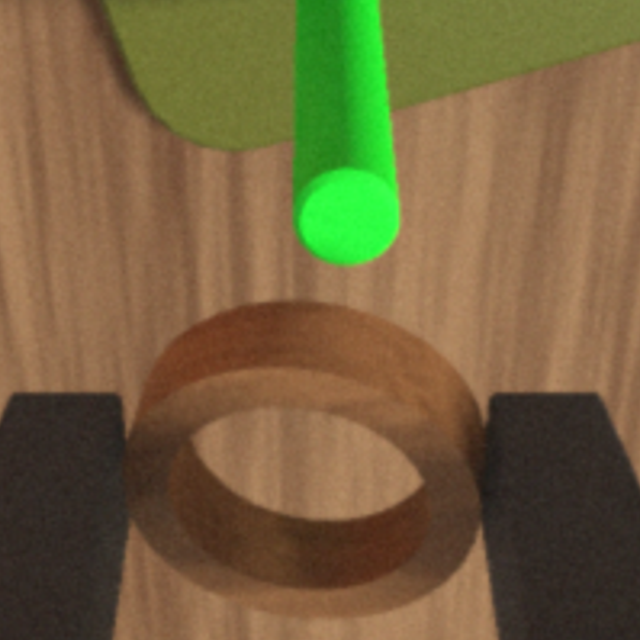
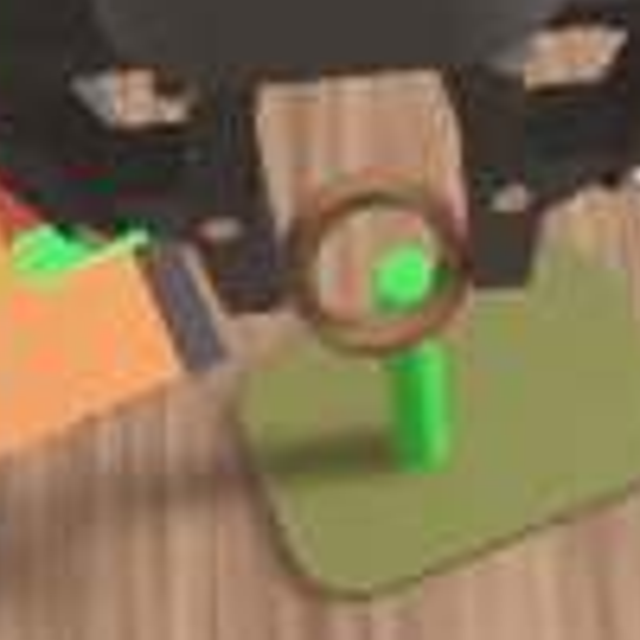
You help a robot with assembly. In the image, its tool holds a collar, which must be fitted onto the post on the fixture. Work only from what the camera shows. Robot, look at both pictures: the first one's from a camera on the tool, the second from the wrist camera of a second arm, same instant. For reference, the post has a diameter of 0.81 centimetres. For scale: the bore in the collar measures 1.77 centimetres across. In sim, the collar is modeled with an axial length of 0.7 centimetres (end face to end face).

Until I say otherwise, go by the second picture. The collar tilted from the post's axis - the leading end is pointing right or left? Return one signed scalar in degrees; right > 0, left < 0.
8
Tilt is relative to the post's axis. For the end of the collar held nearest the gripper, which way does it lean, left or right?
left
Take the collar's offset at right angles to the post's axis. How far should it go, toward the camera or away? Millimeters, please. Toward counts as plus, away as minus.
-7.5 mm
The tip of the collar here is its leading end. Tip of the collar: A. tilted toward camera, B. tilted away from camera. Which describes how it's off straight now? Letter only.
B
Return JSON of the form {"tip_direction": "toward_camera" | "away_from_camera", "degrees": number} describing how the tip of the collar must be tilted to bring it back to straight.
{"tip_direction": "toward_camera", "degrees": 8}
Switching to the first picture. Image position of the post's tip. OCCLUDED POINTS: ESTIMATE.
(346, 222)
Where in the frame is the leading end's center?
(312, 433)
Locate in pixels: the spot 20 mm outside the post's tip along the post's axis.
(352, 367)
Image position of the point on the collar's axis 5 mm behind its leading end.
(302, 484)
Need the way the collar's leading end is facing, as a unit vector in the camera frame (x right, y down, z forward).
[0.14, -0.73, 0.67]
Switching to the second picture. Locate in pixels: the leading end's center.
(379, 270)
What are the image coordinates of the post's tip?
(400, 274)
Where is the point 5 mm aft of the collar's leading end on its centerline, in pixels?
(372, 259)
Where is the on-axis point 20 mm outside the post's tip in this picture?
(393, 207)
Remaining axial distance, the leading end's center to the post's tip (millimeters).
16.9 mm
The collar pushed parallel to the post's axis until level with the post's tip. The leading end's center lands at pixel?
(386, 325)
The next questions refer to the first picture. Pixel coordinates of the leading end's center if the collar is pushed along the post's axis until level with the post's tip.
(311, 308)
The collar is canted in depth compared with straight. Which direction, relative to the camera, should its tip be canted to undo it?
Away from the camera
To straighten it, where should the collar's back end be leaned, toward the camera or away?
It should be leaned toward the camera.
